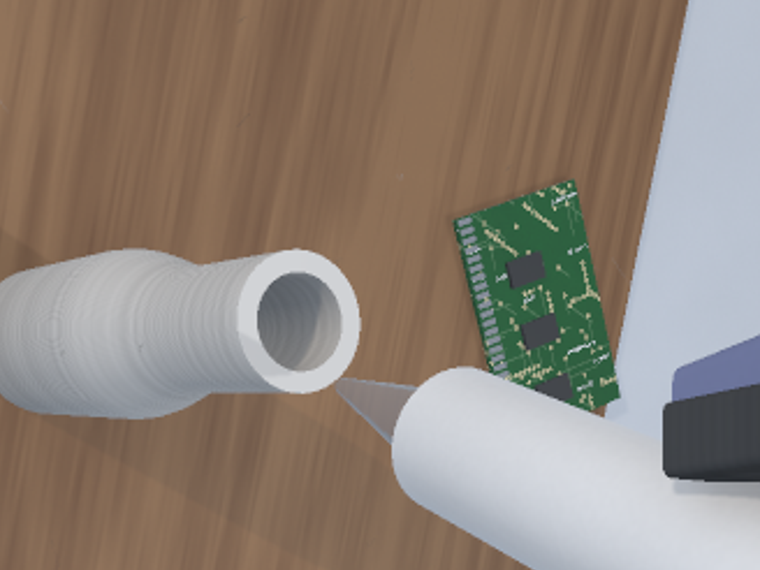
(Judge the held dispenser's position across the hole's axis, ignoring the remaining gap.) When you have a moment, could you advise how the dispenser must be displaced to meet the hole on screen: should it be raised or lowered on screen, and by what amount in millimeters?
Raised, 7.7 mm
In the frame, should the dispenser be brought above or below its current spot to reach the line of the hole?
Above
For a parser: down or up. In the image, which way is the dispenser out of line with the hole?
down
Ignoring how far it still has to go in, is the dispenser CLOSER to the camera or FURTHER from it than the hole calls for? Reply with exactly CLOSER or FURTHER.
FURTHER
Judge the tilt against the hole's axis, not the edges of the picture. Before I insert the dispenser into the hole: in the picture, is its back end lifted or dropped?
Dropped
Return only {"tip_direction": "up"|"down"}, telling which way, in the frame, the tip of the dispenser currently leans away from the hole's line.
{"tip_direction": "up"}
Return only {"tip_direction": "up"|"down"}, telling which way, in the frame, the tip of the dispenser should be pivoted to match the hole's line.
{"tip_direction": "down"}
